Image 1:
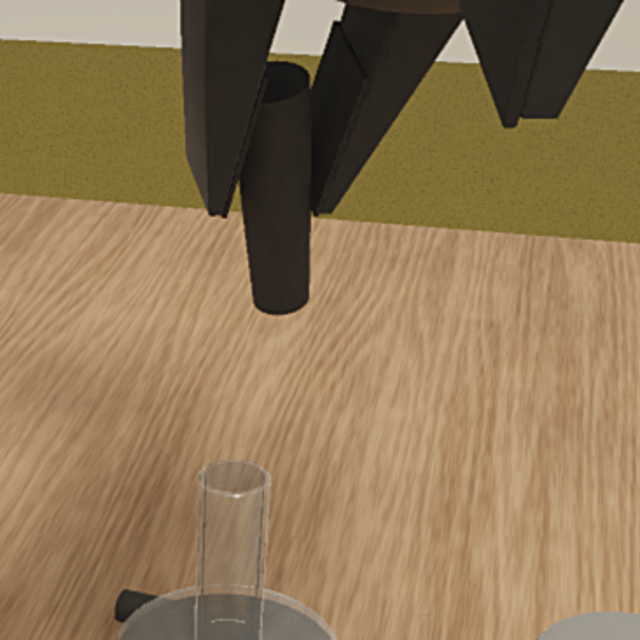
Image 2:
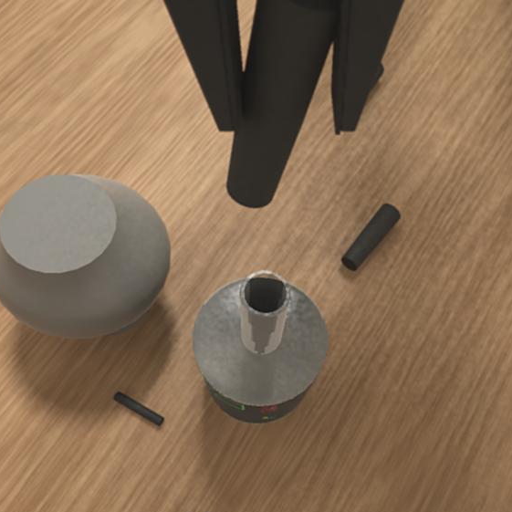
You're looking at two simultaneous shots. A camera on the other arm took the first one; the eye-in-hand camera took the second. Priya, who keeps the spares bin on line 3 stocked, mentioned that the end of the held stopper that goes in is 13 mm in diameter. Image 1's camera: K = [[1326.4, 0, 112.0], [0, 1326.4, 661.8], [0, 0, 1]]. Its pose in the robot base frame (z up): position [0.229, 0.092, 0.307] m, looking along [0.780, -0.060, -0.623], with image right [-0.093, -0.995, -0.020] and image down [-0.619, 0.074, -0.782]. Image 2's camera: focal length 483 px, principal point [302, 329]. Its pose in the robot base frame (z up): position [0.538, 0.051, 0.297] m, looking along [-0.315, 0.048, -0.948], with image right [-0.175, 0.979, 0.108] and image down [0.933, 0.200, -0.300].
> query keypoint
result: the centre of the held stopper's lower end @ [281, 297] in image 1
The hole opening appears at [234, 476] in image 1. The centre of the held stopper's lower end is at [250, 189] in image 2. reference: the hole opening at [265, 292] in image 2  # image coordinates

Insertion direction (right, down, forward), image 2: [-0.11, 0.30, 0.95]
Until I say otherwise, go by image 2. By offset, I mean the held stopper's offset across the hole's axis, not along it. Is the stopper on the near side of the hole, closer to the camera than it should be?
No
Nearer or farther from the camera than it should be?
farther
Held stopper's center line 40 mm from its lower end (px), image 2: [297, 14]
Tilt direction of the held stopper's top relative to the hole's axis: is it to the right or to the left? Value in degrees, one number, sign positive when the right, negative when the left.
10
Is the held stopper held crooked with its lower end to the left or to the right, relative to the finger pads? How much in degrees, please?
Left, 16°
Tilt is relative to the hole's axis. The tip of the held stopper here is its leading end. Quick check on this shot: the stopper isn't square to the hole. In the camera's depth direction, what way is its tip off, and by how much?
Toward the camera, 11°
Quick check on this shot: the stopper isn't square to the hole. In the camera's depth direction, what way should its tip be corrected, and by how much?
Away from the camera, 11°
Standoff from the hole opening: 44.2 mm
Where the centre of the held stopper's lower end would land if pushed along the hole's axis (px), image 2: [249, 269]
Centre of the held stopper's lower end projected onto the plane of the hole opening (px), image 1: [269, 490]
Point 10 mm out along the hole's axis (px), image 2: [266, 280]
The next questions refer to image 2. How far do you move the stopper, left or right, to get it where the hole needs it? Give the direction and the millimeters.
5.3 mm right
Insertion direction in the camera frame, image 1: [0.02, 0.78, 0.62]
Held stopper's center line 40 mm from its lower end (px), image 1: [271, 108]
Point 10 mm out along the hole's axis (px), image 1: [236, 436]
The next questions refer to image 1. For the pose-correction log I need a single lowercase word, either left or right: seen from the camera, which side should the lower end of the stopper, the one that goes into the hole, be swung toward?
left
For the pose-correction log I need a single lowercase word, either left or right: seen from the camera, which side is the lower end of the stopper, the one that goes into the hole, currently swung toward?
right
